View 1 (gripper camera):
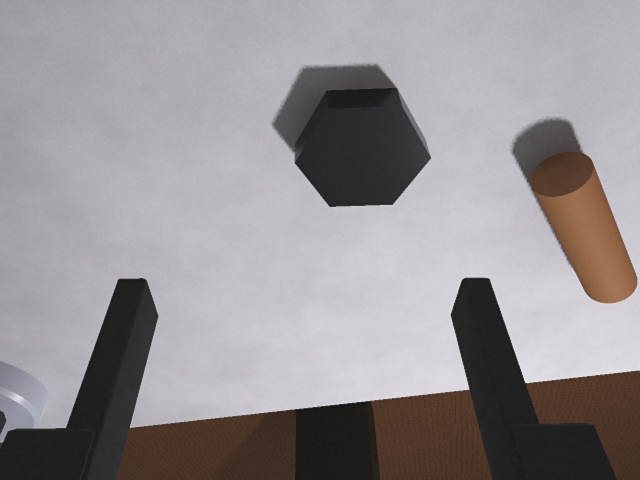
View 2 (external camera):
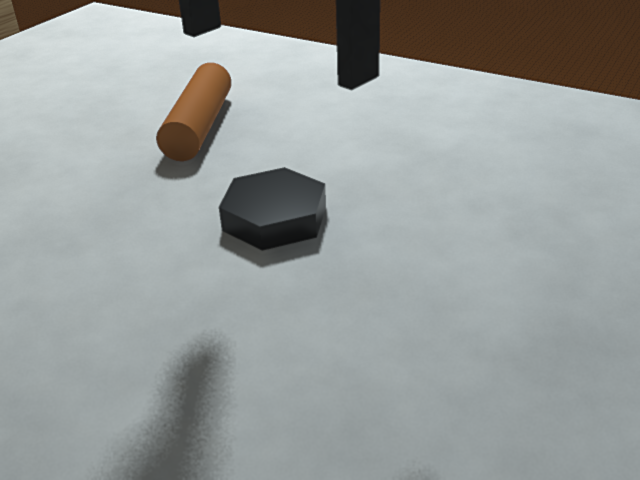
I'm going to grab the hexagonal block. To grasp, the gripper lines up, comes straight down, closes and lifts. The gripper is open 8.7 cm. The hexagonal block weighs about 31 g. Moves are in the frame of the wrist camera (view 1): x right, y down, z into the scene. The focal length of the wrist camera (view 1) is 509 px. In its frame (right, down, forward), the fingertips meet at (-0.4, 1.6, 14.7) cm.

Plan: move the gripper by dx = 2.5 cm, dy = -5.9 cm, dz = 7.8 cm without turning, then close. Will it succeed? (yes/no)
yes

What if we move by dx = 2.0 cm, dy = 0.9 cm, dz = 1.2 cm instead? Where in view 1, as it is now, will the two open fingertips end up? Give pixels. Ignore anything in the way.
(230, 319) and (507, 318)

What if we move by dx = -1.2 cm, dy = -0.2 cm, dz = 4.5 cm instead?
(160, 278) and (392, 278)

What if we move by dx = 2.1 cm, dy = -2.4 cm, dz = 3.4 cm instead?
(245, 217) and (488, 217)

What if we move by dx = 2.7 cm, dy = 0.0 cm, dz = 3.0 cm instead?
(261, 287) and (510, 286)
